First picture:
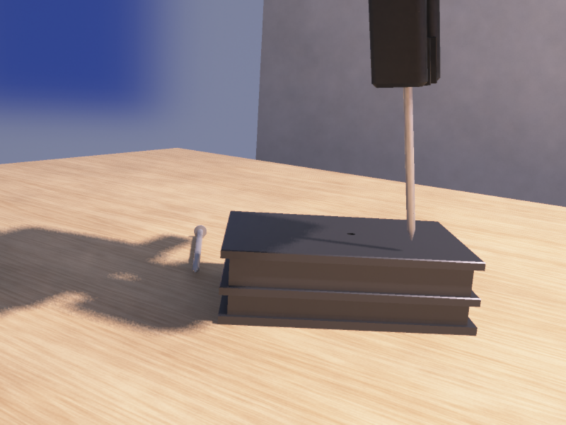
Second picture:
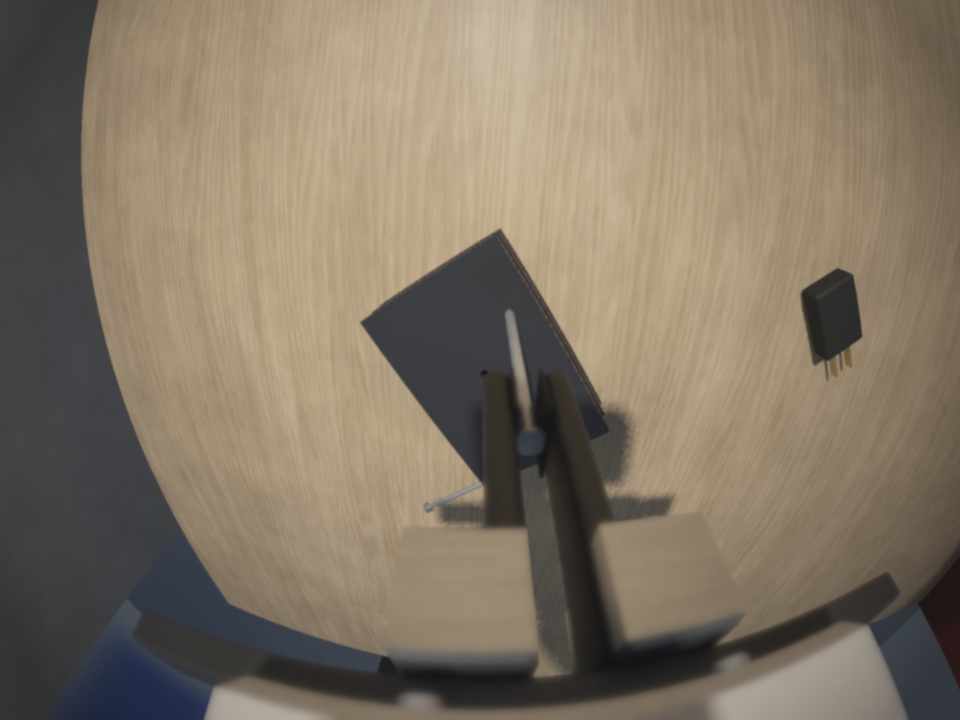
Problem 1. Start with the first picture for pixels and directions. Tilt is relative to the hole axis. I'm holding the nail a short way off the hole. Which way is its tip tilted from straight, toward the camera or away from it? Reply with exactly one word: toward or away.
away
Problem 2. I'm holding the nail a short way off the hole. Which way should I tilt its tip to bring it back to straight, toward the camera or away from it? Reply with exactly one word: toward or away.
toward
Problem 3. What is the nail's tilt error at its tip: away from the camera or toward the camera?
The tip is off by 5° away from the camera.
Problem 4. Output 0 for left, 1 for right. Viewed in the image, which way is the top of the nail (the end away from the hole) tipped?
0
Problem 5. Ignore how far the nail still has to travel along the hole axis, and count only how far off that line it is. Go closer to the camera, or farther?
Farther.
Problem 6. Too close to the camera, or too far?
Too close.
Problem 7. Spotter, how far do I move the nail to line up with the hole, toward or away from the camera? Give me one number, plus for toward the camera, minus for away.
-20.2 mm
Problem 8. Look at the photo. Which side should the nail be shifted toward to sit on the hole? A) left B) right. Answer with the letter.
A
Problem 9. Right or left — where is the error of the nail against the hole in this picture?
Right
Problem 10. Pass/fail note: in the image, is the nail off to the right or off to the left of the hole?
Off to the right
